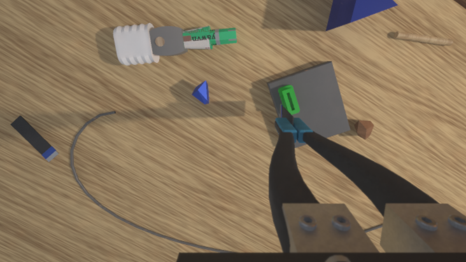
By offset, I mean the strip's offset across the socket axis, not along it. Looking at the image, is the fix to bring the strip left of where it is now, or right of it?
The fix is to bring it right.

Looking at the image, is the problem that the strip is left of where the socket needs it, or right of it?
It's left of it.

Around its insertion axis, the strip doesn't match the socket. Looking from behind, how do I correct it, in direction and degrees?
Counter-clockwise by 19°

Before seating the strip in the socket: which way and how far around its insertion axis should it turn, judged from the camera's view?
counterclockwise 19°

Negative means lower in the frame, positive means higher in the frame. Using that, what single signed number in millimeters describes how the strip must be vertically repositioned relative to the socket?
+9 mm

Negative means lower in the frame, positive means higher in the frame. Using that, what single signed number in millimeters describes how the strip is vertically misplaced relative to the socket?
-9 mm
